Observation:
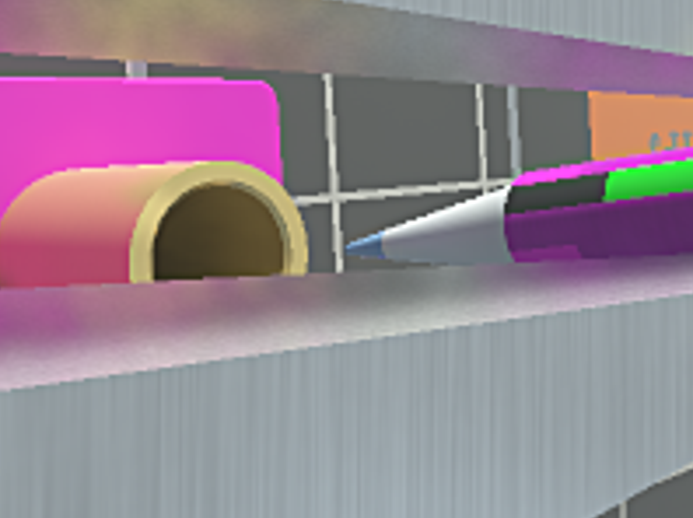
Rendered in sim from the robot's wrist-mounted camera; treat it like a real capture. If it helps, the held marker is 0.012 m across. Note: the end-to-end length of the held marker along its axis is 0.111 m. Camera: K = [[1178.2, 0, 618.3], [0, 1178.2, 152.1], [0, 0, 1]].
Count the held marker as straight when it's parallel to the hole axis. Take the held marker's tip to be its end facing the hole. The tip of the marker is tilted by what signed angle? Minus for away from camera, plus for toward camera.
+9°
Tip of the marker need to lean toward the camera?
No
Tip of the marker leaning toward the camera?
Yes
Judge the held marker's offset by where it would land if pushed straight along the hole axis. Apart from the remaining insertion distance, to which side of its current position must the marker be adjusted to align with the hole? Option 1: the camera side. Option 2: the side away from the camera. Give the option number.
1
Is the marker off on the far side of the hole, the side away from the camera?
Yes
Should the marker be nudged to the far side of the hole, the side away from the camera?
No
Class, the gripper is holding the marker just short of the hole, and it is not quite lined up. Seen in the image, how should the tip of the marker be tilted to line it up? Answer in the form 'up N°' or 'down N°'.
up 6°
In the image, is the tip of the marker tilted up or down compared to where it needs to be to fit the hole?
down
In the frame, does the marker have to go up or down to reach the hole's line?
It has to go down in the frame.
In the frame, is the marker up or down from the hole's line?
It's up from the line in the frame.
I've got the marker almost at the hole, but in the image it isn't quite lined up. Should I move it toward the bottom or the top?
bottom
